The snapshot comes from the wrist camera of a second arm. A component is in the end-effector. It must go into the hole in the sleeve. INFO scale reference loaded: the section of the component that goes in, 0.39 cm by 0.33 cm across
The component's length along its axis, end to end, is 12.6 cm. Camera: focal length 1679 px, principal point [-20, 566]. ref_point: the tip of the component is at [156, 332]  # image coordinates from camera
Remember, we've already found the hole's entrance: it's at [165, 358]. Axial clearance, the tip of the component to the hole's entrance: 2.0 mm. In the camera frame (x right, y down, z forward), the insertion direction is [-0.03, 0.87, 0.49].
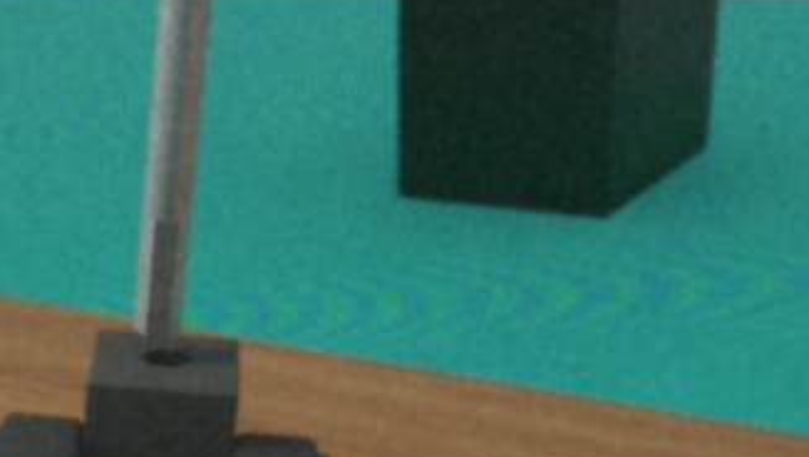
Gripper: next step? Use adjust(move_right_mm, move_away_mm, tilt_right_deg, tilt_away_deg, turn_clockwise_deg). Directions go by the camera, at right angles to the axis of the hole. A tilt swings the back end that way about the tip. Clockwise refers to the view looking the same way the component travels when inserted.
adjust(0.9, -0.6, 0, 0, 1)

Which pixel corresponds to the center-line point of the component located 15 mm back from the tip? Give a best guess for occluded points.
[173, 151]

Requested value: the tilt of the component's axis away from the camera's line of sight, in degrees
69

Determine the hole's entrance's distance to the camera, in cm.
14.1 cm

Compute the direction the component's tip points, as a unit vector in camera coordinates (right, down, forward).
[-0.03, 0.87, 0.49]

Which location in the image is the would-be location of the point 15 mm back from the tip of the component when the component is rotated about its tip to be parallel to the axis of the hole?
[173, 151]

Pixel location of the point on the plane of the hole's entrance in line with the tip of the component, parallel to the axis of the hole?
[154, 354]
